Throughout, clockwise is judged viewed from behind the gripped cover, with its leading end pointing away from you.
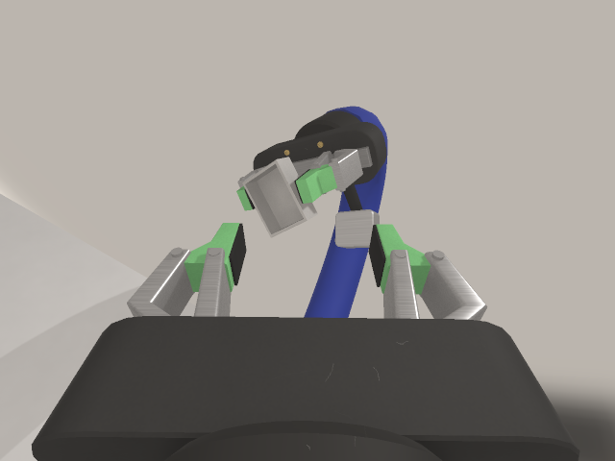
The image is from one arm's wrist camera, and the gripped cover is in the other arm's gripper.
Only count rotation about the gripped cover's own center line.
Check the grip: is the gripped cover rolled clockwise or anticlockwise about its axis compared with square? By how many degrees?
clockwise, 18°
